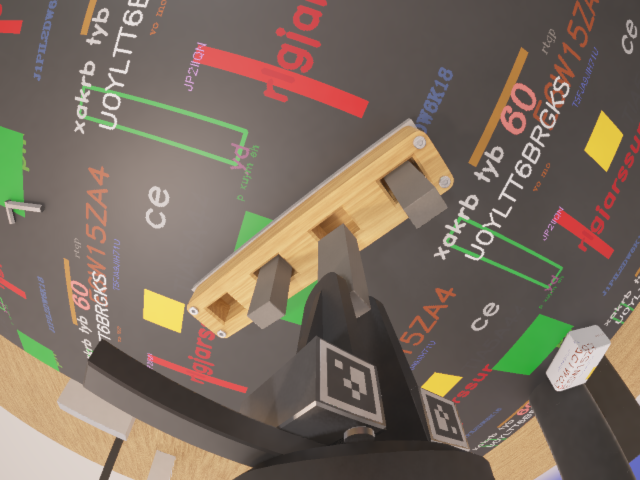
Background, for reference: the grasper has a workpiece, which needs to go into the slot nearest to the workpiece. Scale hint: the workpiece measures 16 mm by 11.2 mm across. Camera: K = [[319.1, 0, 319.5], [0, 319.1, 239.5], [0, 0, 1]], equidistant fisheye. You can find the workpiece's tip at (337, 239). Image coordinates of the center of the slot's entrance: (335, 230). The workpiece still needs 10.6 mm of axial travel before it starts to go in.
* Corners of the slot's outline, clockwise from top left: (310, 231), (342, 208), (360, 230), (329, 252)
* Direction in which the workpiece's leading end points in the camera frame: [0.00, -0.46, 0.89]
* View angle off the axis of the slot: 26°
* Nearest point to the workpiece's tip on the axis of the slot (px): (336, 240)
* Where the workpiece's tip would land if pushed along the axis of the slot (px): (336, 230)
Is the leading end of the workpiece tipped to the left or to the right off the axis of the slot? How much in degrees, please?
0°
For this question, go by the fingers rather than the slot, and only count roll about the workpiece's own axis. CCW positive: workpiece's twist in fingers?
-14°
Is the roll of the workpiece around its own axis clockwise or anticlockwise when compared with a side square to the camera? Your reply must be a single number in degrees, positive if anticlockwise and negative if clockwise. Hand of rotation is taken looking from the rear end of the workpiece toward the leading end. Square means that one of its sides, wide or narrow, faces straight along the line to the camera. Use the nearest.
32
